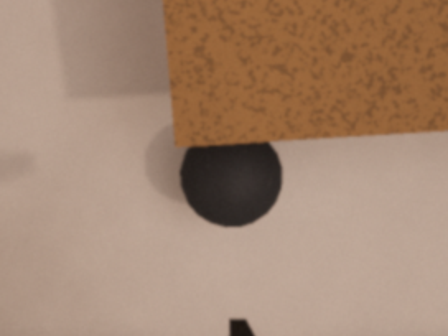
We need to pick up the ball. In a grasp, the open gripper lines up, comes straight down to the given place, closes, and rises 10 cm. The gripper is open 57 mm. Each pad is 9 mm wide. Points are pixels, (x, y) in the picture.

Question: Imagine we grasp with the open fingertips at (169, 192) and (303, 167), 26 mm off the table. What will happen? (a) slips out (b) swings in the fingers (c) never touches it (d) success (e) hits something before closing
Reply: d
